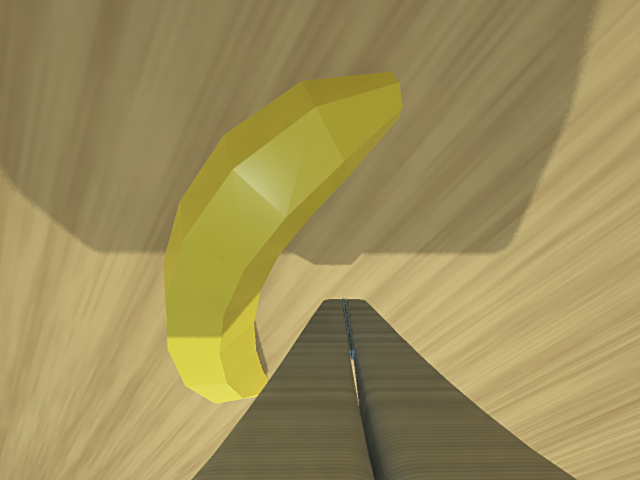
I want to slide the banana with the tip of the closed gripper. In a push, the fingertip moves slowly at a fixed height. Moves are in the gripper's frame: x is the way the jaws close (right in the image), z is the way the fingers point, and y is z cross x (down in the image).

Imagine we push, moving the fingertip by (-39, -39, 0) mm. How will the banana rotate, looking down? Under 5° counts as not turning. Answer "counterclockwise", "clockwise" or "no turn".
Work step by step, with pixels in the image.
The push goes from (344, 302) to (211, 194).
In the image, it goes mostly left.
The center of mass is at (237, 281). Projected to the push's height, it's at (235, 285).
The push's line passes above the center of mass.
Pushing left, above the center of mass, turns it counterclockwise.
Answer: counterclockwise

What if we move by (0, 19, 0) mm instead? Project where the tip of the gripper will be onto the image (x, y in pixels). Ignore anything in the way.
(341, 338)
